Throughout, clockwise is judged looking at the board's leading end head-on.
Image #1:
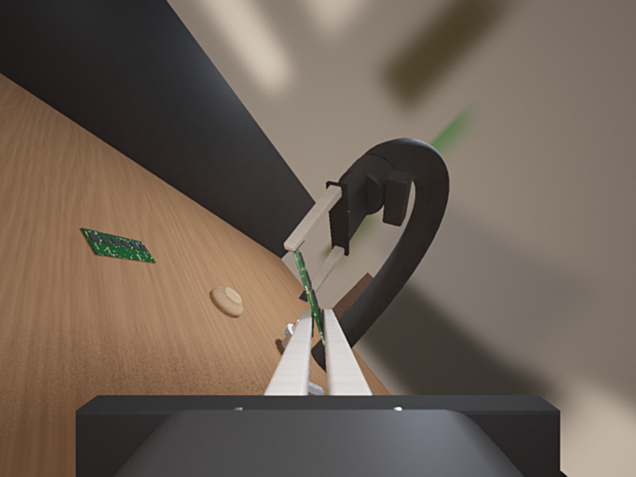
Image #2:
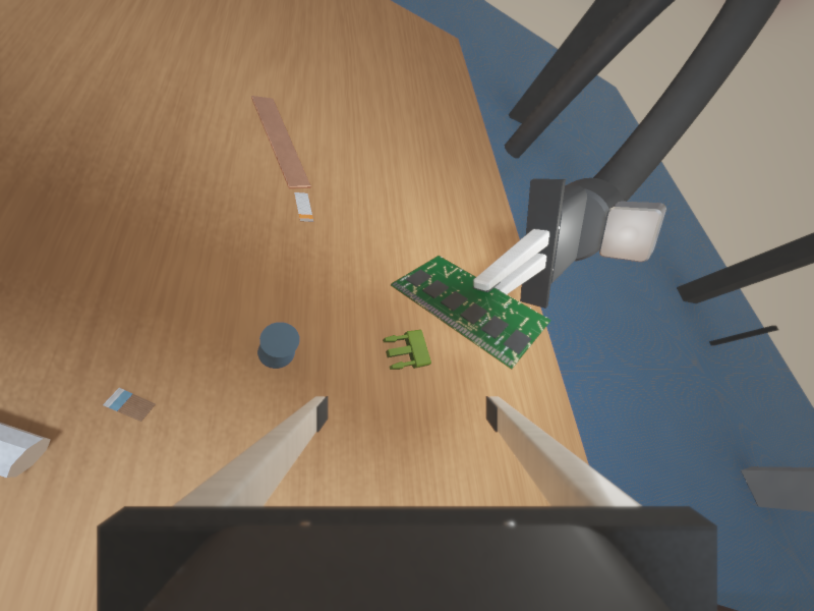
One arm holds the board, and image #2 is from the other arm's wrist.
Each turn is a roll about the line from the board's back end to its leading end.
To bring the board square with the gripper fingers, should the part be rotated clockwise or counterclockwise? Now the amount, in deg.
counterclockwise, 18.4°
